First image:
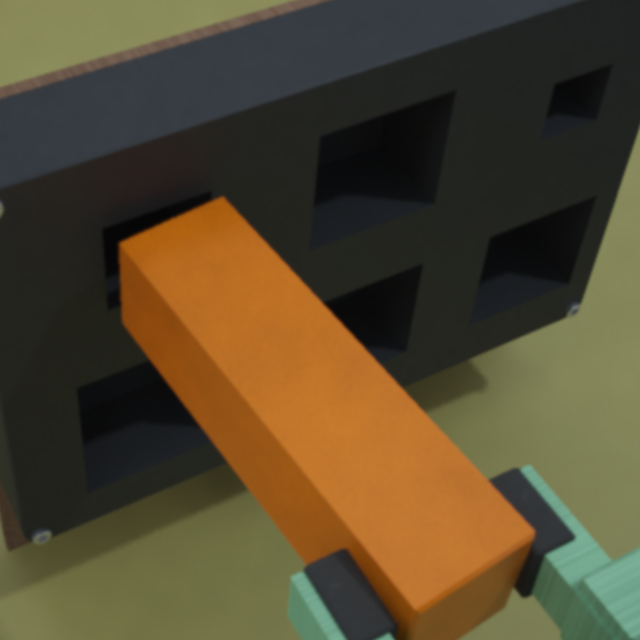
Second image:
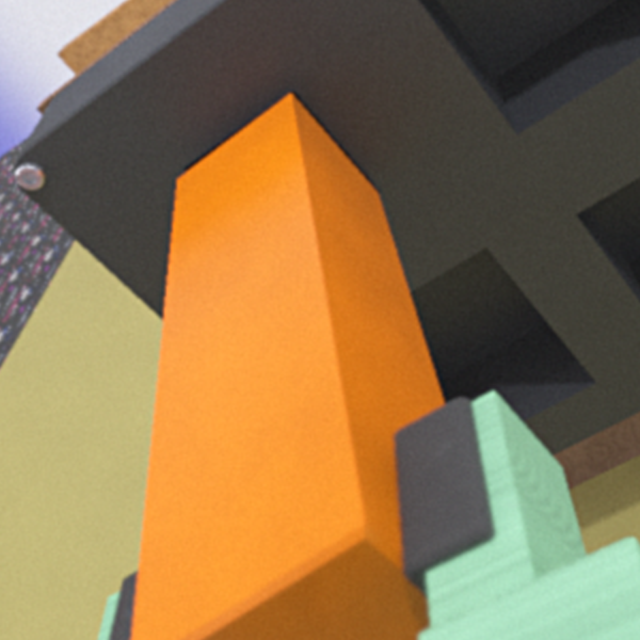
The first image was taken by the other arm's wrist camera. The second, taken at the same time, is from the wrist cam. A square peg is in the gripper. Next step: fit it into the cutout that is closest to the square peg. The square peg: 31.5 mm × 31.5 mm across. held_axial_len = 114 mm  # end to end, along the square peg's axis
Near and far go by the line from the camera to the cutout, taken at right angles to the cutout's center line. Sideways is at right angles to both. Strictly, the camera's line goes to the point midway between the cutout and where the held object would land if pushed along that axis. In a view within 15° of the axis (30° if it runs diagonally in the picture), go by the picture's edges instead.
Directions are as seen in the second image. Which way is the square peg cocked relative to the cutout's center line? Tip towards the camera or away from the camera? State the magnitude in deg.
Away, 3.1°

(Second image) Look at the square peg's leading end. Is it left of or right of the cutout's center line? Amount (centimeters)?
Left, 0.1 cm

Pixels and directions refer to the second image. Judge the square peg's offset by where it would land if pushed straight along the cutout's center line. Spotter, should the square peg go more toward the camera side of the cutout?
No

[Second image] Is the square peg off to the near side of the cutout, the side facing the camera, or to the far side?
near

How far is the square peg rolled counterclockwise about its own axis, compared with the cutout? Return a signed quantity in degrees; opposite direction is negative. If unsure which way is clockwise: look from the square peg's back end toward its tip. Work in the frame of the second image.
0.0

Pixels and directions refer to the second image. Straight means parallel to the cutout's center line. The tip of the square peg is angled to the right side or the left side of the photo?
It is angled to the left side.

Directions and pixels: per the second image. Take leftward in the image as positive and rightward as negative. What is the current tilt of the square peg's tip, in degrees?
5.6°

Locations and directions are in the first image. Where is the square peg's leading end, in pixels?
(170, 258)

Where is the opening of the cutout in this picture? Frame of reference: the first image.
(158, 251)

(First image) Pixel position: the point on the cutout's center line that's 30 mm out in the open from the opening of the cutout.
(209, 328)

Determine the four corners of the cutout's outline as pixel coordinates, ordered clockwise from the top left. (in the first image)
(101, 228), (212, 190), (210, 272), (107, 310)

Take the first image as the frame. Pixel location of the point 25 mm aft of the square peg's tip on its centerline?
(222, 321)

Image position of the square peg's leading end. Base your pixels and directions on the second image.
(279, 184)

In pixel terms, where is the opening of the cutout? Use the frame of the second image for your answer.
(282, 180)

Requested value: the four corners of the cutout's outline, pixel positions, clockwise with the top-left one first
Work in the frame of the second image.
(183, 168), (294, 90), (380, 191), (272, 260)

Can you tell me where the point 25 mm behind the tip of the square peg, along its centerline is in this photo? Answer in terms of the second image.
(286, 244)

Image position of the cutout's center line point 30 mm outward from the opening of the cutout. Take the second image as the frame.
(276, 256)

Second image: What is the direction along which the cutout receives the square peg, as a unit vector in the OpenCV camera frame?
[-0.01, -0.49, 0.87]

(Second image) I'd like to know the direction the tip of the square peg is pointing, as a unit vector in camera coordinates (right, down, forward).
[-0.11, -0.45, 0.88]

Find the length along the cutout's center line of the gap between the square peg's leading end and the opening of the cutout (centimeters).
0.5 cm

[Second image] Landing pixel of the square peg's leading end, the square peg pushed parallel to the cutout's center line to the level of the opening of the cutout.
(280, 172)

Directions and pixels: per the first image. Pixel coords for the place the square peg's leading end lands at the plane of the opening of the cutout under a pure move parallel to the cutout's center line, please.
(161, 245)

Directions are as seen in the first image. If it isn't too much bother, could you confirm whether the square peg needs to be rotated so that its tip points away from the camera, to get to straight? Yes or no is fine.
Yes

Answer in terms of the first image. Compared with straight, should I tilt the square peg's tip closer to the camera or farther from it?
Farther from the camera.
